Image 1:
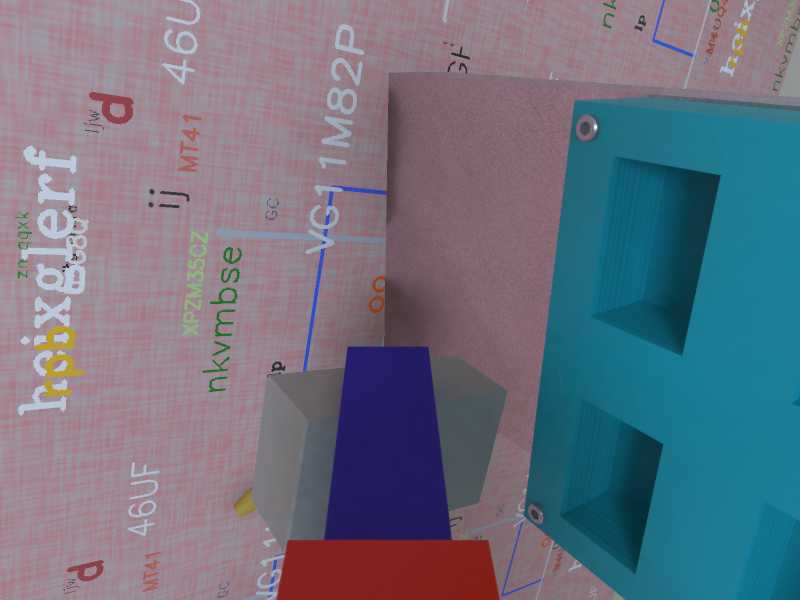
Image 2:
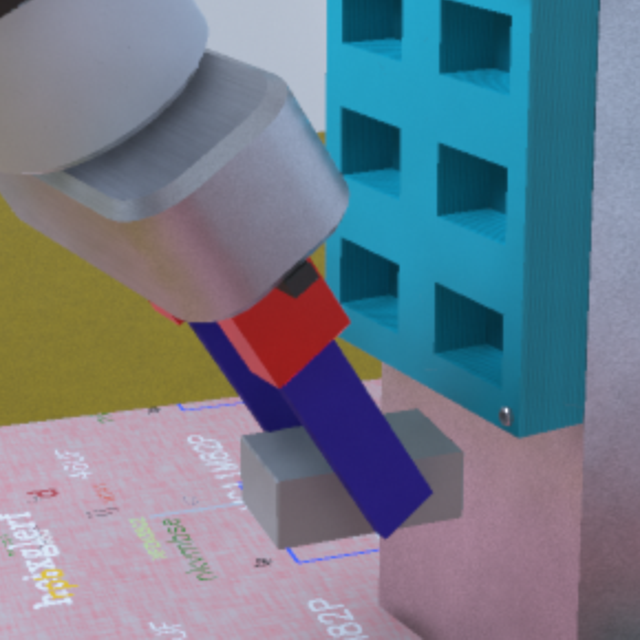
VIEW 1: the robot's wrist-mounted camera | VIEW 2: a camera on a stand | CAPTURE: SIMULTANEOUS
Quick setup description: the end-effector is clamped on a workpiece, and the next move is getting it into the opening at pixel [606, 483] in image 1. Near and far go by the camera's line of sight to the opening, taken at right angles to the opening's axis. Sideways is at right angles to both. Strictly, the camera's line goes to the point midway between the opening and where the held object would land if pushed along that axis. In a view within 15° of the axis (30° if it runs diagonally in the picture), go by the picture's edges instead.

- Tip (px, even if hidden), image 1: (469, 428)
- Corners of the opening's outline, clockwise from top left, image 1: (577, 395), (663, 444), (635, 574), (559, 515)
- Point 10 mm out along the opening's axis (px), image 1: (578, 497)
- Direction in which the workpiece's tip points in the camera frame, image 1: [0.83, -0.02, 0.56]
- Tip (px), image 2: (441, 461)
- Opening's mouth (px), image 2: (467, 334)
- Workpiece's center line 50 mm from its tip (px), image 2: (291, 486)
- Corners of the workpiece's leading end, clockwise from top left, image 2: (420, 410), (464, 452), (462, 514), (419, 470)
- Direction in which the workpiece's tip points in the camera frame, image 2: [0.93, -0.08, 0.37]
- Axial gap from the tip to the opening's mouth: 10.7 mm
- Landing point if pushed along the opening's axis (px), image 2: (469, 454)
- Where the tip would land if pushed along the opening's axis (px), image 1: (497, 417)
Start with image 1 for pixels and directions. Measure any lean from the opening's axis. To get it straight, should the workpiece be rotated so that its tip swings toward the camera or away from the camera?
Toward the camera
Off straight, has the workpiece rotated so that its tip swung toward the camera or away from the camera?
Away from the camera
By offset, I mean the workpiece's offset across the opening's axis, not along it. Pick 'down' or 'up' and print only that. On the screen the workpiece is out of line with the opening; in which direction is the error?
up
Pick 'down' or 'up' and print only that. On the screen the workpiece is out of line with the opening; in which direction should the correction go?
down
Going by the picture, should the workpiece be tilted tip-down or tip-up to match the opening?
tip-up
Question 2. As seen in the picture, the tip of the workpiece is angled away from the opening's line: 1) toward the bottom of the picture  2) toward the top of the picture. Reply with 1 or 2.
1
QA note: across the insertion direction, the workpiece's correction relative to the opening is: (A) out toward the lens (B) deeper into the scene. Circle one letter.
A
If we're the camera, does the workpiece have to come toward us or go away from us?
toward us
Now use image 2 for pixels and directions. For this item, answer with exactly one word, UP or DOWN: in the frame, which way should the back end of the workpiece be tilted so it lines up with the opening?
DOWN
